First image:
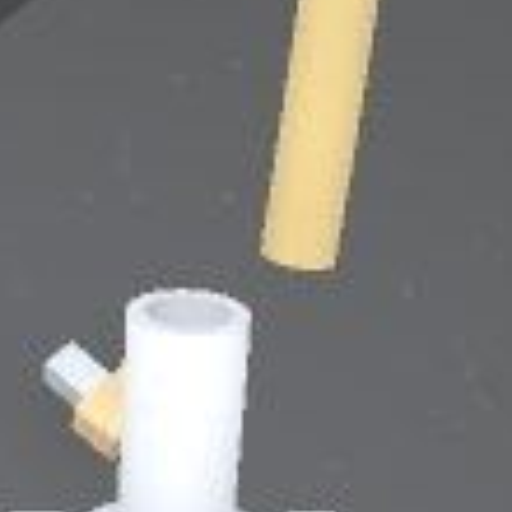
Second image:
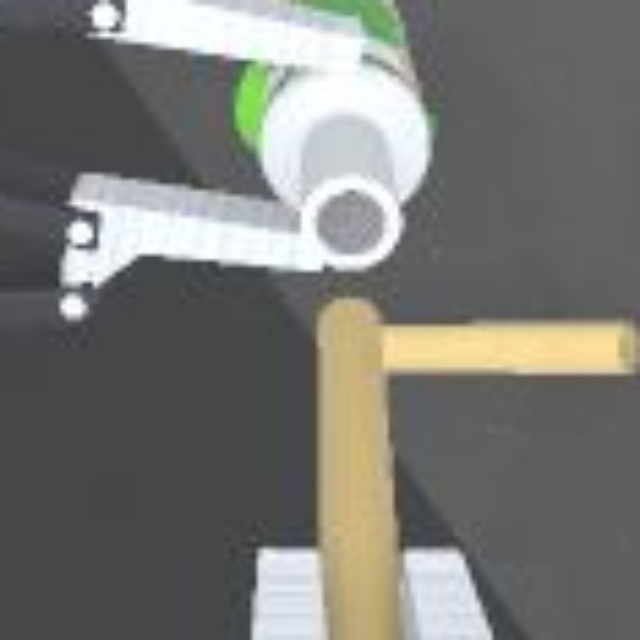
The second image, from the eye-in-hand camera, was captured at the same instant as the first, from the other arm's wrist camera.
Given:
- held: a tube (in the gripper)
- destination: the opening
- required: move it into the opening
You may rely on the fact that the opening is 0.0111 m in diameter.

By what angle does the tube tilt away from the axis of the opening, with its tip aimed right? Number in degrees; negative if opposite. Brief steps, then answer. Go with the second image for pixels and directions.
Tip at [349, 323]
50 mm back along its center line: [357, 527]
If it were straight, that would be at [359, 500]
The difference has a component of 3.7 px left
At about 8.01 px/mm, that's 3.7 / 8.01 = 0.5 mm
Its back end leans asin(0.5 / 50) = 1° that way, so its tip points right
Final answer: 1

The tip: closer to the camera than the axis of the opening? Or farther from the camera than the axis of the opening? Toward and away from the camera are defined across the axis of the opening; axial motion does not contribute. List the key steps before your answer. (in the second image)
The second image: tip at [349, 323], opening at [350, 223]
The first image: tip at [297, 256], opening at [188, 311]
Let g be the gap along the axis, d the offset away from the second image's camera, and s the offset to the right in the second image
s ≈ -1.3 mm
In the second image it looks 15.5 mm out along the axis: 0.38 g + 0.92 d + 0.01 s = 15.5
In the first image it looks 7.8 mm out along the axis: 0.93 g + 0.13 d + 0.35 s = 7.8
Solving: g = 6.9 mm, d = 14.0 mm
Final answer: Farther

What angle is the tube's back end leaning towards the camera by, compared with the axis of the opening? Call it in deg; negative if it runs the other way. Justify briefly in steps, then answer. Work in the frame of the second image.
If it were straight, the tube would be seen about 27° from end-on
It's seen about 31° from end-on
Its back end leans 31 - 27 = 4° farther from the camera, so its tip points closer to the camera
Final answer: -4

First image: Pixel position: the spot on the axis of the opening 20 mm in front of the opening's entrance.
[197, 158]

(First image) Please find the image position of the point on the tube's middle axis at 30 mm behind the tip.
[334, 24]

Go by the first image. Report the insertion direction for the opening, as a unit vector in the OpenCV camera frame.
[-0.03, 0.96, 0.27]

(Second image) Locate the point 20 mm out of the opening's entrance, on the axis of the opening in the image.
[354, 276]

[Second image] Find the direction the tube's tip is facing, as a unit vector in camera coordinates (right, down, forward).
[0.03, -0.45, 0.89]

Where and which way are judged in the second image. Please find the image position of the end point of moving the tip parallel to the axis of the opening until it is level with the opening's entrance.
[348, 304]

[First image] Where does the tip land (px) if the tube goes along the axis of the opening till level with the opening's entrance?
[293, 307]
